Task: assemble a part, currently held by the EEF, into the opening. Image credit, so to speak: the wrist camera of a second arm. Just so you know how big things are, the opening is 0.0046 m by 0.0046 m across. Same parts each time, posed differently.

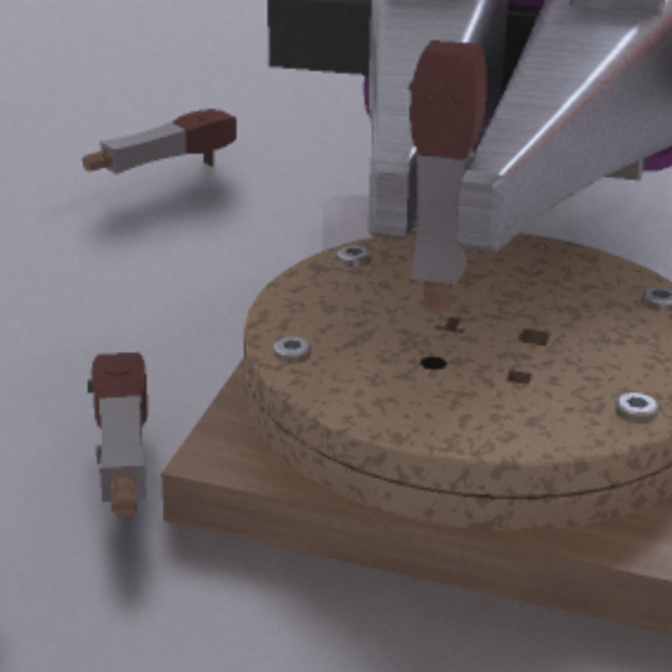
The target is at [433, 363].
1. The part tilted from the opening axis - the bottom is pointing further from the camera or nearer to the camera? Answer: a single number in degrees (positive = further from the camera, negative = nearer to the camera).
0

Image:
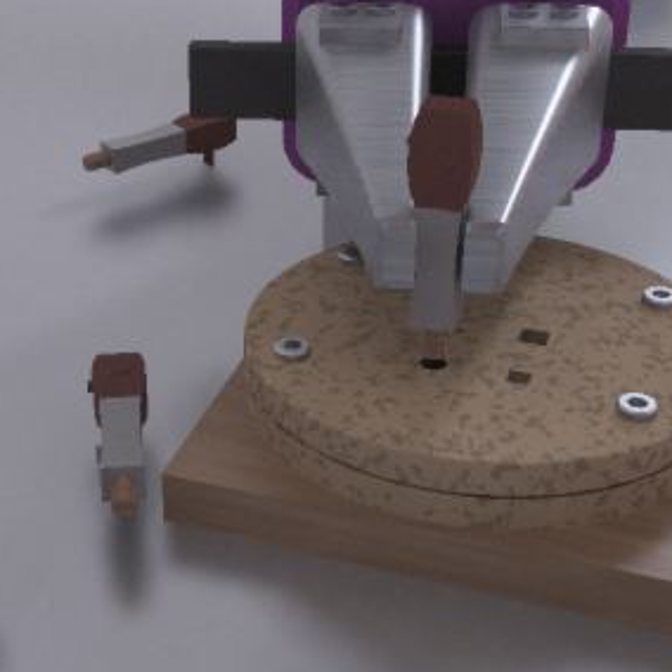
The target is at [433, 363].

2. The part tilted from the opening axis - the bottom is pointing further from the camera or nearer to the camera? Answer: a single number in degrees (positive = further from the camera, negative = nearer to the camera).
0

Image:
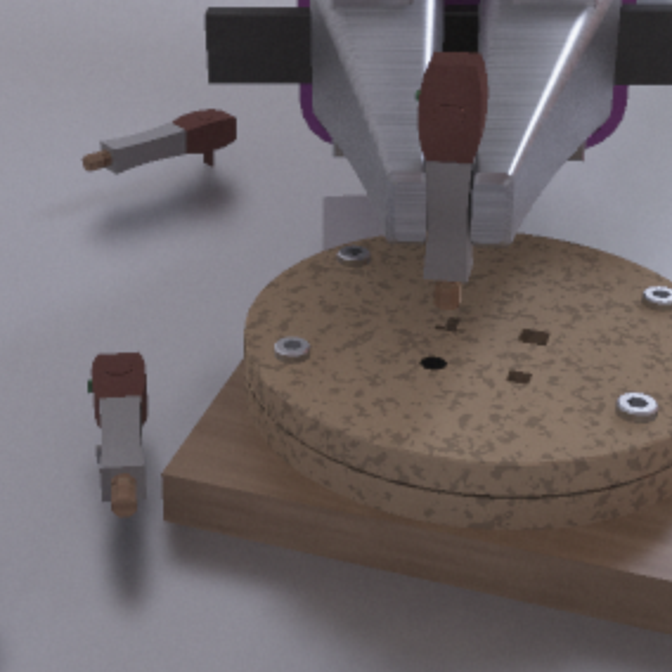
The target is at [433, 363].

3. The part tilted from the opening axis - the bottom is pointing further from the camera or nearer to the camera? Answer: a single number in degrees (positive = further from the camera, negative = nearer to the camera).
1
